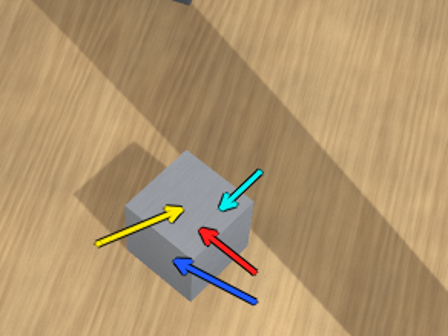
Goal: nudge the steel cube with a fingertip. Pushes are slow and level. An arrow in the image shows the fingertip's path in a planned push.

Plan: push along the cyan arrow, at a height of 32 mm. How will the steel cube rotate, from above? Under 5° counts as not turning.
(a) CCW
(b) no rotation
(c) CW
c
